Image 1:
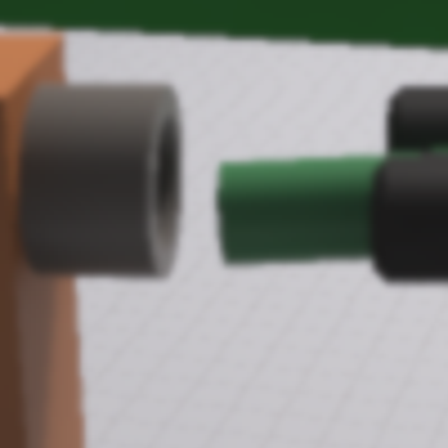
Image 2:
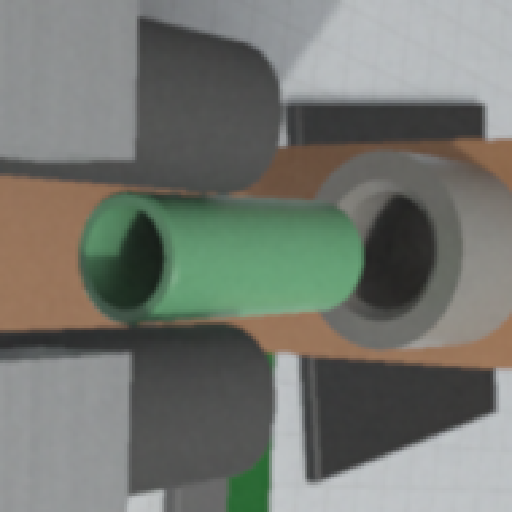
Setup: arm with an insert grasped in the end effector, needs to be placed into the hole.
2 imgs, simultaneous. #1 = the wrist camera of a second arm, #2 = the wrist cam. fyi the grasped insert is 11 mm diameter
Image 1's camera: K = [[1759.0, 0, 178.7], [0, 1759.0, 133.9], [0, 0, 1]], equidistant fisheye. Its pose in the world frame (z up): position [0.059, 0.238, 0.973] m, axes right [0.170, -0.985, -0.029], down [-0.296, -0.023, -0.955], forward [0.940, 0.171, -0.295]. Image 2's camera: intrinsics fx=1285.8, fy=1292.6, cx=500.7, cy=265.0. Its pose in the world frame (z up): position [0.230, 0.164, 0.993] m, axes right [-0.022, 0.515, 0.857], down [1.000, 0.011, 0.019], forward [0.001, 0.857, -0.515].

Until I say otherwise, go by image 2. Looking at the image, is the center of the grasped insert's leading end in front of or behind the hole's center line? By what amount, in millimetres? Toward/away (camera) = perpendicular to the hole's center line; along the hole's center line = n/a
behind, 4 mm

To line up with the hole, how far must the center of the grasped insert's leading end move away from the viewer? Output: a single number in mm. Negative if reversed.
-4

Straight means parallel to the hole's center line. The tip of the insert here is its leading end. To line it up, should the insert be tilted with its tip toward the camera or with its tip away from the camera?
Tilt it 4° with its tip toward the camera.

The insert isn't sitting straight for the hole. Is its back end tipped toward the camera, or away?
Toward

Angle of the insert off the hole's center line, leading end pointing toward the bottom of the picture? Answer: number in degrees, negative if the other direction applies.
-1
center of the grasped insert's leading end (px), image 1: (224, 214)
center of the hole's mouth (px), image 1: (167, 182)
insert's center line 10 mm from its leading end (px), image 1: (319, 209)
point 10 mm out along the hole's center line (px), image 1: (263, 185)
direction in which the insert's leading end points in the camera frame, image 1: [-0.98, 0.05, 0.17]
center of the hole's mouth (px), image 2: (379, 250)
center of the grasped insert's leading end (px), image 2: (316, 255)
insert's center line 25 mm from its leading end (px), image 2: (141, 257)
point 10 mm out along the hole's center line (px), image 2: (317, 248)
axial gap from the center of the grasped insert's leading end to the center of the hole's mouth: 6 mm
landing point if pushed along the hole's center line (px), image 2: (351, 256)
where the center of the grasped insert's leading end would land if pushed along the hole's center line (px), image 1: (170, 212)
